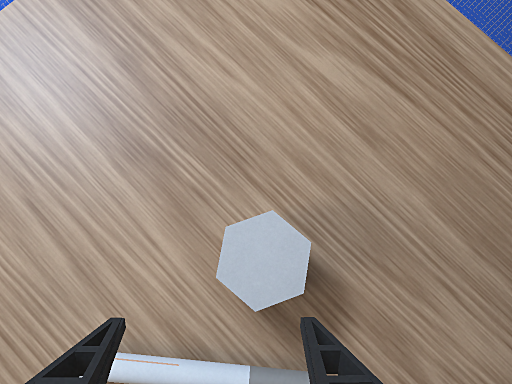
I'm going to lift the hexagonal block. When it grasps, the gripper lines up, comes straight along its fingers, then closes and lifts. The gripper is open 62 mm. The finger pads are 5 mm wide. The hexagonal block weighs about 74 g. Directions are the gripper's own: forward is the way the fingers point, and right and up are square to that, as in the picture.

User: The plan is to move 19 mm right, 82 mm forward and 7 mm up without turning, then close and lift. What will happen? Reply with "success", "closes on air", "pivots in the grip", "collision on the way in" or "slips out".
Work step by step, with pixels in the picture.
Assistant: Open fingertips: [201, 204] and [317, 205]
Their height above the table: 50 mm
Way in: clear.
Between the pads: nothing. They close 12 mm to the side of it.
Answer: closes on air

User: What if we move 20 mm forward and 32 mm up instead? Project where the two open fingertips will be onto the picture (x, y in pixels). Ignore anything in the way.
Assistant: [130, 217] and [298, 218]

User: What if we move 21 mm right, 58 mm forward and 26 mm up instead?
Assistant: [200, 190] and [333, 191]

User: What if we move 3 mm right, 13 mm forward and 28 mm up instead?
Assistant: [135, 235] and [309, 235]

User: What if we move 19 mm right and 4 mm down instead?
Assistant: [179, 331] and [351, 330]
